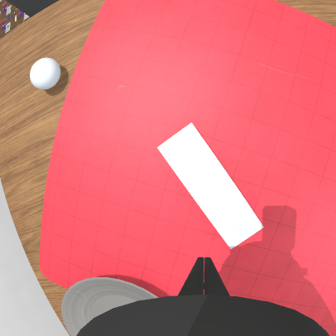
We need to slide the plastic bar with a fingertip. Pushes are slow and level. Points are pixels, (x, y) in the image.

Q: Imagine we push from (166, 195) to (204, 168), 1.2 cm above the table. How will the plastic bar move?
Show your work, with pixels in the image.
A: In the image, it goes mostly right.
The center of mass is at (212, 187).
The push's line passes above the center of mass.
Pushing right, above the center of mass, turns it clockwise.
Answer: It slides, and turns clockwise by about 25° (seen from above).
